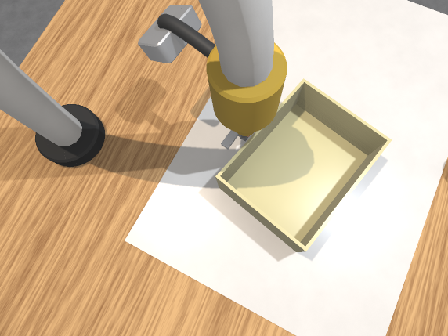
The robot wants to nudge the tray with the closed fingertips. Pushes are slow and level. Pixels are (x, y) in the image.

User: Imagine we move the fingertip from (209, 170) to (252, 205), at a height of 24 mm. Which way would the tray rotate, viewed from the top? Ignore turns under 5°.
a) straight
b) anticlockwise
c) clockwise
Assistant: b
